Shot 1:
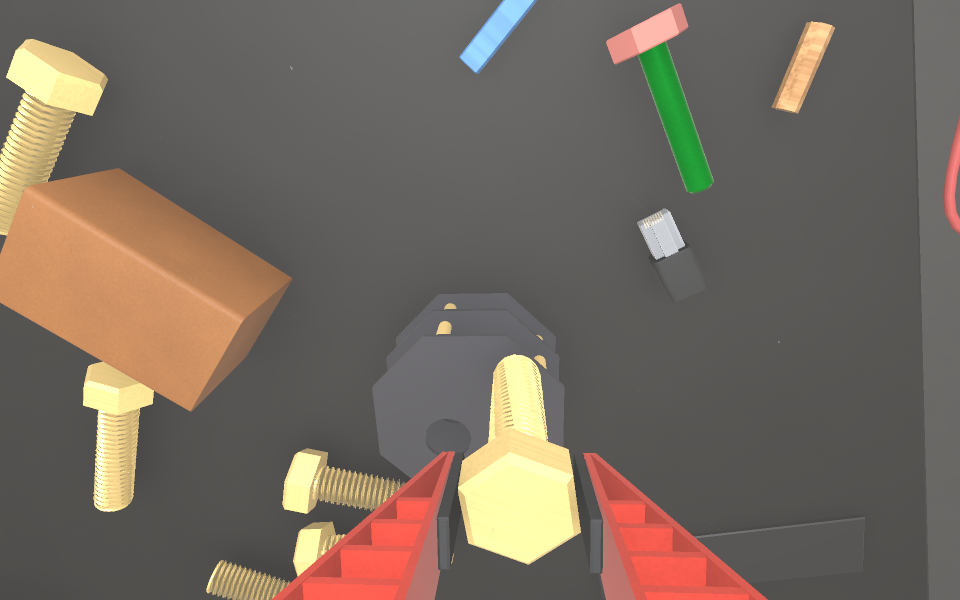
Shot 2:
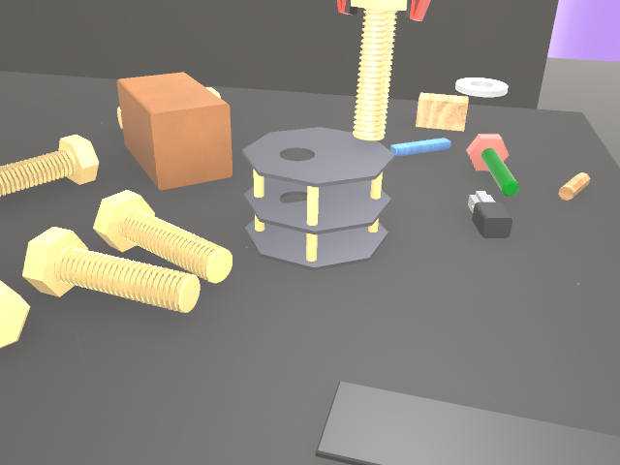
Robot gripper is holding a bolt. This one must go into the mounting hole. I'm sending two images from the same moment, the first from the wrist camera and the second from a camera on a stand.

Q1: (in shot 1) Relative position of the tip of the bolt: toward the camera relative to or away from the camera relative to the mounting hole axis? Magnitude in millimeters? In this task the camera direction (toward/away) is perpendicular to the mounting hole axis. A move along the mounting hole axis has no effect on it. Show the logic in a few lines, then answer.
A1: Shot 1: leading end at [516, 375], mounting hole at [448, 438]
Shot 2: leading end at [368, 136], mounting hole at [297, 154]
Let g be the gap along the axis, d the offset away from shot 1's camera, and s the offset to the right in shot 1
s ≈ 21.7 mm
In shot 1 it looks -24.5 mm out along the axis: 0.58 g + 0.81 d - 0.07 s = -24.5
In shot 2 it looks 9.1 mm out along the axis: 0.93 g - 0.31 d - 0.2 s = 9.1
Solving: g = 4.0 mm, d = -31.3 mm
Answer: 31.3 mm toward

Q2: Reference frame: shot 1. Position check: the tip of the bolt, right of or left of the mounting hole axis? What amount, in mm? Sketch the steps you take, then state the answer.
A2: Leading end at [516, 375], mounting hole at [448, 438]
Gap along the axis ≈ 4.1 mm
Pushed straight in, it lands at [516, 369]
Its miss has a component of 61.2 px right
Scale that way ≈ 2.81 px/mm
Offset = 61.2 / 2.81 = 21.8 mm
Answer: 21.8 mm right

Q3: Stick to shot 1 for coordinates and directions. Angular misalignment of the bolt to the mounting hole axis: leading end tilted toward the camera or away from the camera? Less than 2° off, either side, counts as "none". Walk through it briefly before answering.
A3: If it were straight, the bolt would be seen about 28° from end-on
It's seen about 24° from end-on
Its back end leans 28 - 24 = 4° toward the camera, so its leading end points away from the camera
Answer: Away
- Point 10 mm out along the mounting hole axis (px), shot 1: [444, 455]
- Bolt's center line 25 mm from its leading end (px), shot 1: [517, 410]
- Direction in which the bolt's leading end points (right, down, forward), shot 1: [0.06, -0.28, 0.96]
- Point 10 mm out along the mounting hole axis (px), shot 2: [297, 134]
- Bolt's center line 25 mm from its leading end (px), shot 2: [373, 85]
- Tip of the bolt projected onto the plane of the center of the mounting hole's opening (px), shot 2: [368, 144]

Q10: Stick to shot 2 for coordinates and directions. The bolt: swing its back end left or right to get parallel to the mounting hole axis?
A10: Left

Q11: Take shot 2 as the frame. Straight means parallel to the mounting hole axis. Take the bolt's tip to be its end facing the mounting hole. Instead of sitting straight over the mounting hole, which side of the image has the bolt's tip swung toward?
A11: Left
